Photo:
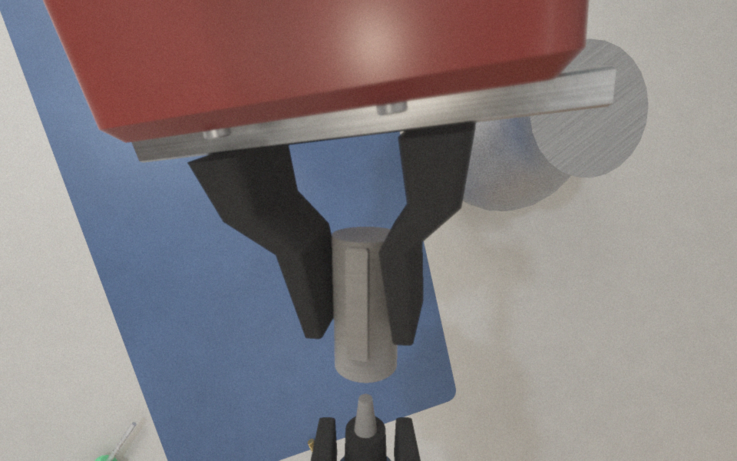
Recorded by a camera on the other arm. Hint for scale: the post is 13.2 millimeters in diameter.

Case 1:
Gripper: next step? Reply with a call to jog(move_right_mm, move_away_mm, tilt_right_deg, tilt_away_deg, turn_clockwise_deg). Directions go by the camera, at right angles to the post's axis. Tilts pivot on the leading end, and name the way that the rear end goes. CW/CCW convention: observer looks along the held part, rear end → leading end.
jog(-0.1, 0.0, 0, 0, 0)
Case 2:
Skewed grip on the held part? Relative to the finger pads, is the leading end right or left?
Left
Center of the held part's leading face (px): (365, 363)
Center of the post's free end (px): (365, 398)
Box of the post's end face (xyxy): [358, 393, 372, 403]
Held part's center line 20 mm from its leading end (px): (365, 296)
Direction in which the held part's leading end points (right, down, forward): [0.00, 0.97, 0.22]
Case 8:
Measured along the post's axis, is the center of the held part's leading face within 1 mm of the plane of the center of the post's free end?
No
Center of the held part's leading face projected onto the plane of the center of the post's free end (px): (365, 398)
